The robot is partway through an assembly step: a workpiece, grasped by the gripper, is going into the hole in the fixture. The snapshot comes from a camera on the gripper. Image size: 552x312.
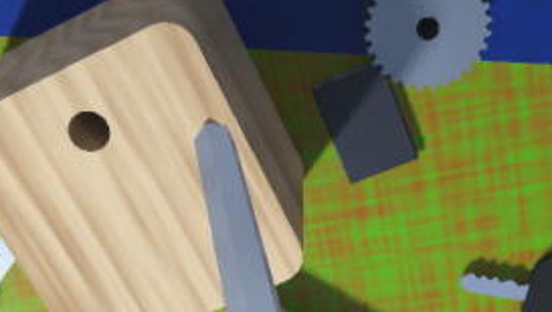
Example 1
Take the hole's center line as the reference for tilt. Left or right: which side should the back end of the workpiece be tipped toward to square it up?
Left
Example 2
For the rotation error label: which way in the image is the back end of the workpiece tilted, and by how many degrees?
Right, 7°
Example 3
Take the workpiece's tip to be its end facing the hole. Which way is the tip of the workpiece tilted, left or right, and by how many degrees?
Left, 7 degrees
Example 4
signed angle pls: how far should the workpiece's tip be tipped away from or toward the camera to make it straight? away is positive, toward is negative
-4°
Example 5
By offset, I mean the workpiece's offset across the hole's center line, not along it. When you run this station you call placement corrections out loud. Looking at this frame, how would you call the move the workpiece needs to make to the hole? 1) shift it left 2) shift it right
1
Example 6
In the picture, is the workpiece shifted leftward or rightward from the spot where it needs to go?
It's shifted rightward.
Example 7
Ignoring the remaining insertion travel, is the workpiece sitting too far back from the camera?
No.
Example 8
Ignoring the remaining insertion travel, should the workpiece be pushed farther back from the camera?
Yes.
